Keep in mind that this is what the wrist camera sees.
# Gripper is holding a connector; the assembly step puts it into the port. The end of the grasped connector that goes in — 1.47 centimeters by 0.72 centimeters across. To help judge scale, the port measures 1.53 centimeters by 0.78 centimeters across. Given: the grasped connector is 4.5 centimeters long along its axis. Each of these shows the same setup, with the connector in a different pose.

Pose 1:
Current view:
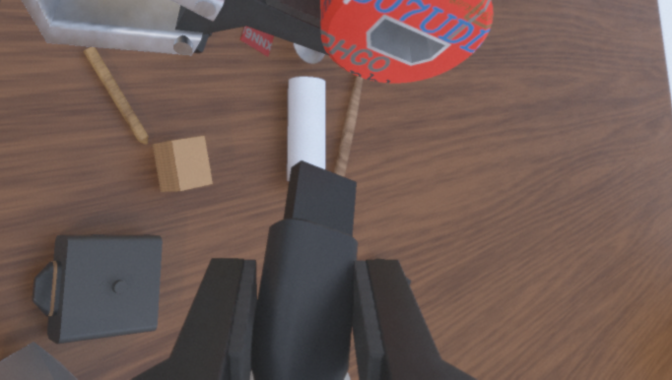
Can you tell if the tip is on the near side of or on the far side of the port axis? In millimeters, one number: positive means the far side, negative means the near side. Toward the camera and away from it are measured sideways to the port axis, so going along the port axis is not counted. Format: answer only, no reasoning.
22
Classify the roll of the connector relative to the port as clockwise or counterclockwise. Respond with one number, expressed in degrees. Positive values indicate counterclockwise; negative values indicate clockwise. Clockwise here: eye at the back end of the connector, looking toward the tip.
-1
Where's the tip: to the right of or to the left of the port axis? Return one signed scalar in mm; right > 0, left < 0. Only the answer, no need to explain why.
-19
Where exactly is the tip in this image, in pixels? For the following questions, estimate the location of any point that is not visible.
x=320, y=175

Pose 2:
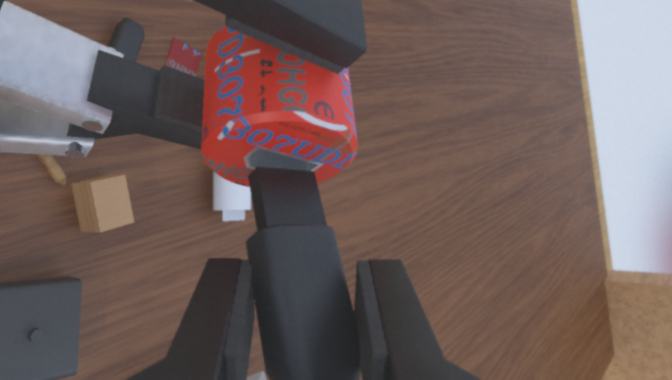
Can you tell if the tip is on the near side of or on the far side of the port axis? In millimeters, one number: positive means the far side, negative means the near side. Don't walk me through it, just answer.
3
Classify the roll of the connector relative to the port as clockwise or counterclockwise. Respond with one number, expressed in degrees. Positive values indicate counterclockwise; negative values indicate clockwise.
3
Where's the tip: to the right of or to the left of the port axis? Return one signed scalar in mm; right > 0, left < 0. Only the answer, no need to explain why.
0
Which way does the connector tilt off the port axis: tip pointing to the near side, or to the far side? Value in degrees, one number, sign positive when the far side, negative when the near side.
-2
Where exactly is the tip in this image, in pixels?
x=278, y=175

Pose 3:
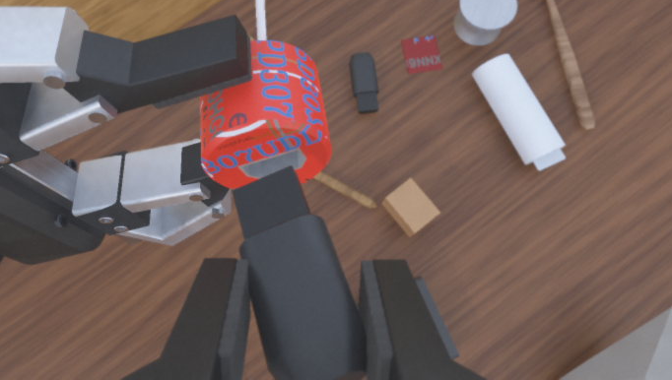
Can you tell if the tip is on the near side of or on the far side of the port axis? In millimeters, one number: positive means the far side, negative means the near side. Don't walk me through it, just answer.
-11
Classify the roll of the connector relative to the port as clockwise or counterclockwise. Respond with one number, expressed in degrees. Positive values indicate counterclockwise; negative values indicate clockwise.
-4
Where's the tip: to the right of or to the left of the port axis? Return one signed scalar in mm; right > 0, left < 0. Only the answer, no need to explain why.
-2
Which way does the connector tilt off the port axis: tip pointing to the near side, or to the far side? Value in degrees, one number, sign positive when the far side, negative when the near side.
4
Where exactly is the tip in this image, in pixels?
x=266, y=184

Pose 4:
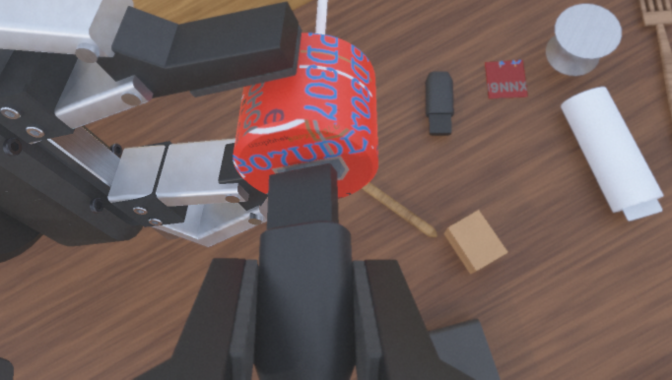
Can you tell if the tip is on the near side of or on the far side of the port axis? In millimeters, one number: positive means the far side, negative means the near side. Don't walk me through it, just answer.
-3
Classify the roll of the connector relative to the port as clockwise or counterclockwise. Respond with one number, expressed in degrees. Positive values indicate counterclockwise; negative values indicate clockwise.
0
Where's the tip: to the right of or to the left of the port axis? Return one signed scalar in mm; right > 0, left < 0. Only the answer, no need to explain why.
-2
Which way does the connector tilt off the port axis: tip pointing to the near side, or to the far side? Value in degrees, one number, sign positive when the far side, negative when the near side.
-5
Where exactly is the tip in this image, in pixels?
x=305, y=175

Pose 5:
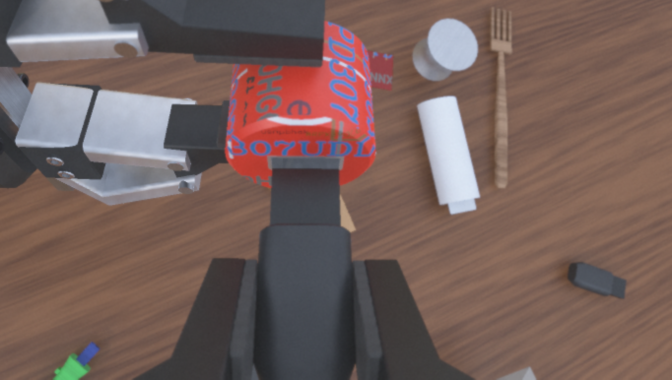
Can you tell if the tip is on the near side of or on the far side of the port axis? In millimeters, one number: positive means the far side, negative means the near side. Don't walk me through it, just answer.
0
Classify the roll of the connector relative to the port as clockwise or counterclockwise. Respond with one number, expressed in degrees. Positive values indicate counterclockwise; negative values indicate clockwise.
0
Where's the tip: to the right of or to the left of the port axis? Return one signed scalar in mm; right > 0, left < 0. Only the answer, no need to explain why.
0
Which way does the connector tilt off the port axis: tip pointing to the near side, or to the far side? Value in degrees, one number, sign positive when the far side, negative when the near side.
0
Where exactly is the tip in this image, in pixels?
x=305, y=175

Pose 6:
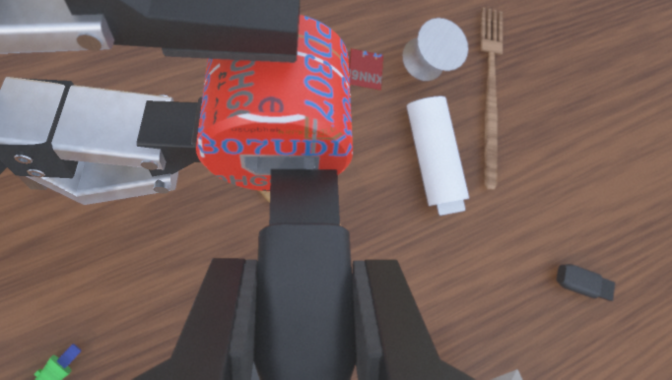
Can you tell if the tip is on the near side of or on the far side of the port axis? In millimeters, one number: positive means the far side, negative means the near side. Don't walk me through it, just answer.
4
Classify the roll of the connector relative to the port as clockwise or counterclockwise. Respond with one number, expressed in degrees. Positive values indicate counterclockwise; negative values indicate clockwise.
-1
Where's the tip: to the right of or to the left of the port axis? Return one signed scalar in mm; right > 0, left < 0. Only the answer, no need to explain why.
5
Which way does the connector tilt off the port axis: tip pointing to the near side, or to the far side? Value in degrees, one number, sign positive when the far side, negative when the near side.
1
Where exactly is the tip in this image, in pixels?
x=303, y=176

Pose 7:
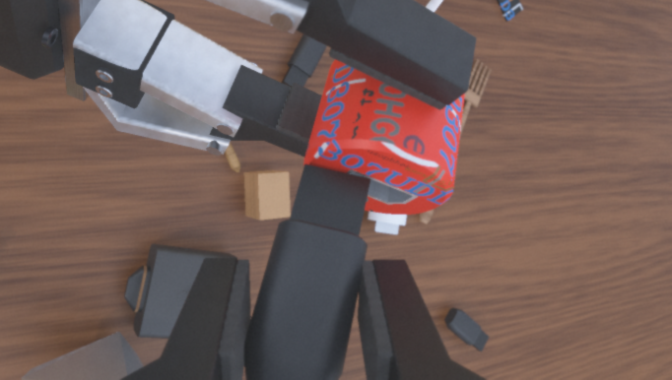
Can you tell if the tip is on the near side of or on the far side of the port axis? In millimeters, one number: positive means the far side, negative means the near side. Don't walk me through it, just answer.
-3
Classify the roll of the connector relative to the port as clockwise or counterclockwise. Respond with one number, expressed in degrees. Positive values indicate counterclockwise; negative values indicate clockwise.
20
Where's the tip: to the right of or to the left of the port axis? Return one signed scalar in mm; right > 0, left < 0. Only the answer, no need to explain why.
-9
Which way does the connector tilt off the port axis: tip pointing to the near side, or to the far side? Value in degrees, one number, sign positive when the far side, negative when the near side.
0
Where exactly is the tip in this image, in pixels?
x=336, y=177

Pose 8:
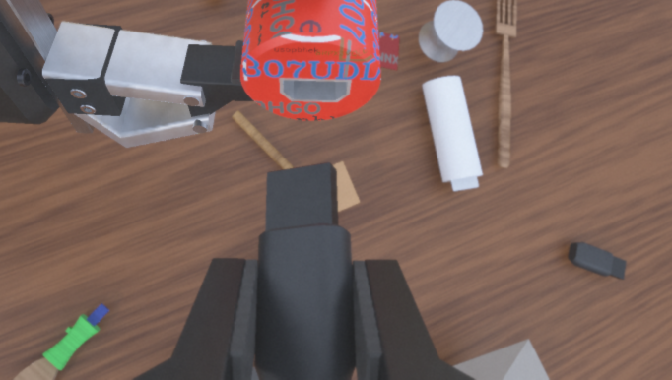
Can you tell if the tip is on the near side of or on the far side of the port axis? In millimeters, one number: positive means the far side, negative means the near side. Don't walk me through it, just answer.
0
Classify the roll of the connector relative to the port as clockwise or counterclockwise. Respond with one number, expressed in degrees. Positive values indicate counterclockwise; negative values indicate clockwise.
22
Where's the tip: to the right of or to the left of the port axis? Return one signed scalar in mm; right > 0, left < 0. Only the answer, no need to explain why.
-2
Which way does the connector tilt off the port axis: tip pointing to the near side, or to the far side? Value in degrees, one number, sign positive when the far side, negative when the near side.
-5
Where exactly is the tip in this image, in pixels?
x=304, y=172
